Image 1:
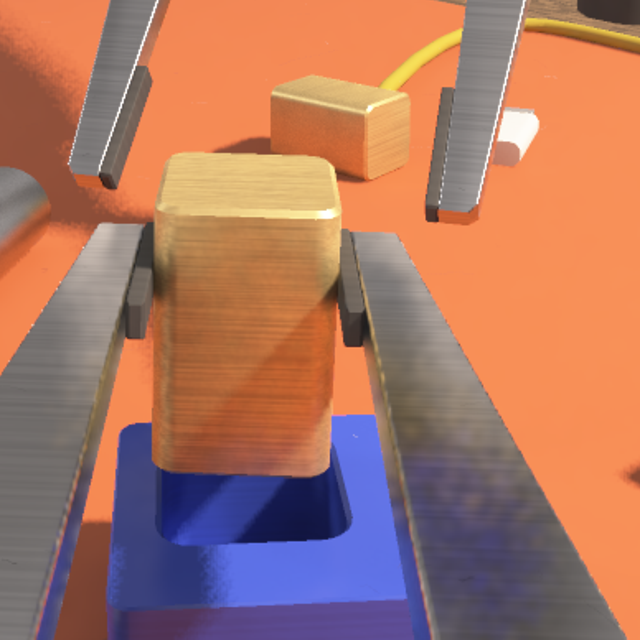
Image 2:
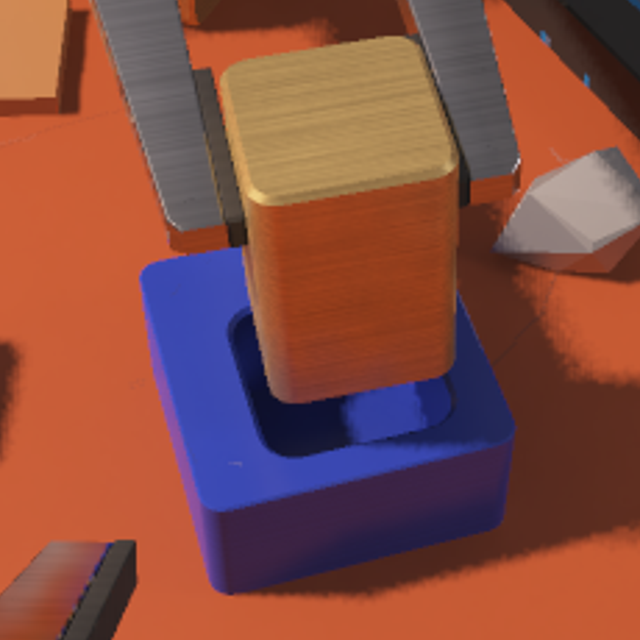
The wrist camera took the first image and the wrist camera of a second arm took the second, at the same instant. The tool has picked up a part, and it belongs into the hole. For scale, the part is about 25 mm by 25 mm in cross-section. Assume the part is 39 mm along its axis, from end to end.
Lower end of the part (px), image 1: [241, 430]
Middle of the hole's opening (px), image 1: [250, 484]
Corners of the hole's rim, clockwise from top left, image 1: [161, 439], [327, 433], [351, 535], [160, 543]
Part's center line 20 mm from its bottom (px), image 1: [245, 305]
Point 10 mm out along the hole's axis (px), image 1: [249, 423]
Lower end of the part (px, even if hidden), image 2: [348, 322]
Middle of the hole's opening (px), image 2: [340, 364]
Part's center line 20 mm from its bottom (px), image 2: [342, 222]
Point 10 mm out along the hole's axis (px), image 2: [339, 318]
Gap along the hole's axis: 9 mm
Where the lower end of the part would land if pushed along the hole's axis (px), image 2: [348, 362]
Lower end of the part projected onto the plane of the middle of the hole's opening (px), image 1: [241, 484]
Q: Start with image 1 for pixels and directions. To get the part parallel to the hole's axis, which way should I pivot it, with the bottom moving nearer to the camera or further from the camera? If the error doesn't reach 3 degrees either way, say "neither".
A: neither
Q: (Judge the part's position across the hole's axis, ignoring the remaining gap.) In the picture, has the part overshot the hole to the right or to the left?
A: It has overshot to the left.
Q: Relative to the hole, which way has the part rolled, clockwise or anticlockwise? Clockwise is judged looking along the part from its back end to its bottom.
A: Clockwise
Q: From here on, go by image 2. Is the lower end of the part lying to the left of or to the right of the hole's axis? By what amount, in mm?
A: 1 mm right
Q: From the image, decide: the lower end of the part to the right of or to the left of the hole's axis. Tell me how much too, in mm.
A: 1 mm right
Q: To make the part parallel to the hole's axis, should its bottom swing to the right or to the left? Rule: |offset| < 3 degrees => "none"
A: none
